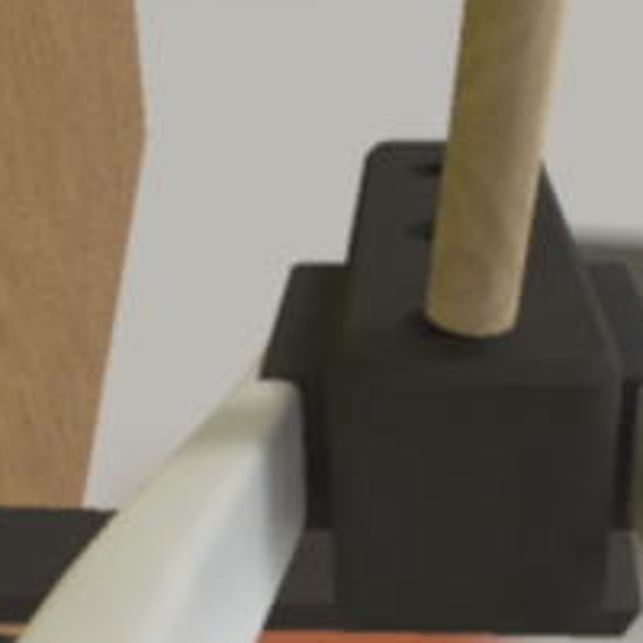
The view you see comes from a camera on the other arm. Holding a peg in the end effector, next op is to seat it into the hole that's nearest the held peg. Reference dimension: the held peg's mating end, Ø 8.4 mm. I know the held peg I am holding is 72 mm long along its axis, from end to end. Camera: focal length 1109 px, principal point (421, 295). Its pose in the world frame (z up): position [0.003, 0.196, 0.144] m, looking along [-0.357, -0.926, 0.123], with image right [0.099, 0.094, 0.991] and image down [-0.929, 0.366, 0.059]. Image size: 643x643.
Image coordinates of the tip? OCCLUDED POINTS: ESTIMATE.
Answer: (470, 313)
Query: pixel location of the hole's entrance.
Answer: (442, 318)
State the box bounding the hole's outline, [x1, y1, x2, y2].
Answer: [398, 302, 486, 336]
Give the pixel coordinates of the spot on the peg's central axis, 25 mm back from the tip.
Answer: (507, 51)
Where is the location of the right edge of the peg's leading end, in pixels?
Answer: (514, 318)
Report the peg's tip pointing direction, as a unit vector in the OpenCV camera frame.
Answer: [-0.11, 0.89, 0.44]
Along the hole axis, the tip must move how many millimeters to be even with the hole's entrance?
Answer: 3.0 mm
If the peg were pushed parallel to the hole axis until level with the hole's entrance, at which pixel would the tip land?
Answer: (469, 342)
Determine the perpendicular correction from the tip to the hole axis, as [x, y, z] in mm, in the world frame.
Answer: [-0.2, -6.0, -1.9]
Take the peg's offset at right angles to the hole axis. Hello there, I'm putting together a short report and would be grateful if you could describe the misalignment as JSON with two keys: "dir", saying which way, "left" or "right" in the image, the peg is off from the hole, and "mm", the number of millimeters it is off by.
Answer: {"dir": "right", "mm": 2.7}
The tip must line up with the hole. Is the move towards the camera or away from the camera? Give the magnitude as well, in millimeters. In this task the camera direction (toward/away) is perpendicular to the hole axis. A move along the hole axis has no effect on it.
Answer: Away, 5.7 mm
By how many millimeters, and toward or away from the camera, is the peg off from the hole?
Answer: 5.7 mm toward the camera.
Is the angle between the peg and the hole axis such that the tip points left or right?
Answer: Left
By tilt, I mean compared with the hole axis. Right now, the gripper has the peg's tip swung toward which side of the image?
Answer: Left
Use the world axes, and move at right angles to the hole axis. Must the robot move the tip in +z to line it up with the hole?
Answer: No
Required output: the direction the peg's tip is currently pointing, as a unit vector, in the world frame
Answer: [-1.00, -0.09, 0.00]
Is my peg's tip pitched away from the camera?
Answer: Yes.
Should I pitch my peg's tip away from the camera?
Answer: No.
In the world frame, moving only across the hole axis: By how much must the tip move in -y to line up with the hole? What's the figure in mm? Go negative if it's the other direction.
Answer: 6.0
